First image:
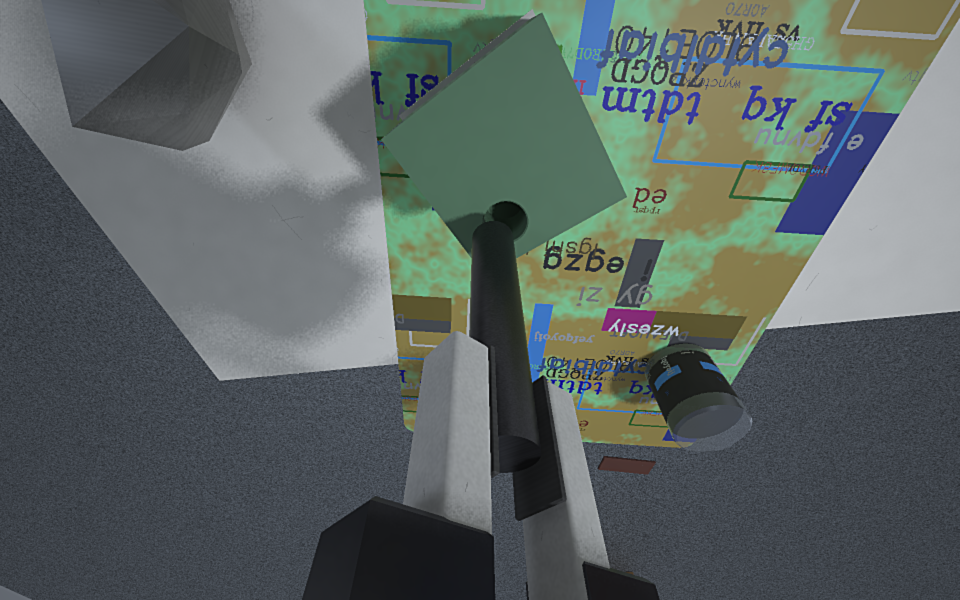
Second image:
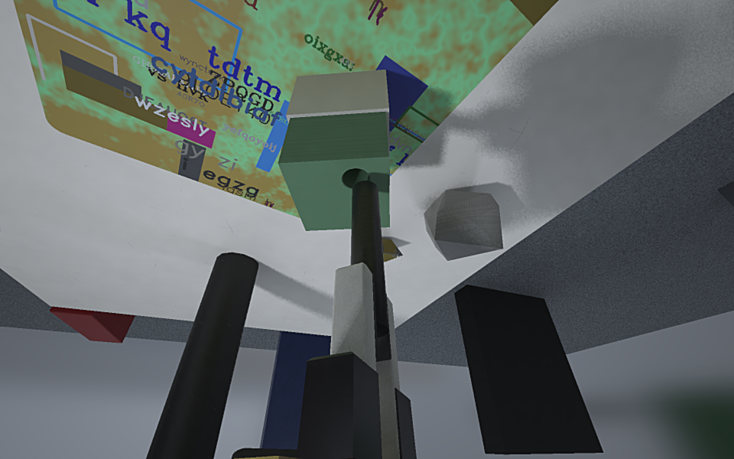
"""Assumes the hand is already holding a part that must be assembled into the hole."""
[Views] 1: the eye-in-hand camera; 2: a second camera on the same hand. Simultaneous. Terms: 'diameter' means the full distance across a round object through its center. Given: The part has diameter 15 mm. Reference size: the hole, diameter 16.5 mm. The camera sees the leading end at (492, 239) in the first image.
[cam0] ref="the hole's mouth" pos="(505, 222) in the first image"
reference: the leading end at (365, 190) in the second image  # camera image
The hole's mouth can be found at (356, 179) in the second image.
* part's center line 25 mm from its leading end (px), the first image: (494, 281)
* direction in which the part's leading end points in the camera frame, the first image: [0.00, -0.65, 0.76]
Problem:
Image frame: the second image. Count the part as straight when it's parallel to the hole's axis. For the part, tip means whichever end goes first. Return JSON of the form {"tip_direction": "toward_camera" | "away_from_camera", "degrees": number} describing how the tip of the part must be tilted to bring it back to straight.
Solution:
{"tip_direction": "toward_camera", "degrees": 5.7}
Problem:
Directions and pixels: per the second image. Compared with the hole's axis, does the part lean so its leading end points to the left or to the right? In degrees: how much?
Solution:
1.0° left
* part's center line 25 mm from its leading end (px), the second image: (366, 223)
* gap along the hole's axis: 9.1 mm
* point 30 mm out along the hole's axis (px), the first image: (507, 261)
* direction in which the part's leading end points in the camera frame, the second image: [-0.02, -0.74, 0.67]
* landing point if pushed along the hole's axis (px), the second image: (365, 179)
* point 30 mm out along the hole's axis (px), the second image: (355, 219)
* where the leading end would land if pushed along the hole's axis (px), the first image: (492, 228)
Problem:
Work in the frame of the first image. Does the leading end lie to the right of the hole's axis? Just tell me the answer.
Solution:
no
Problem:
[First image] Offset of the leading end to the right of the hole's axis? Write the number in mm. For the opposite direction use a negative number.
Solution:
-4.8
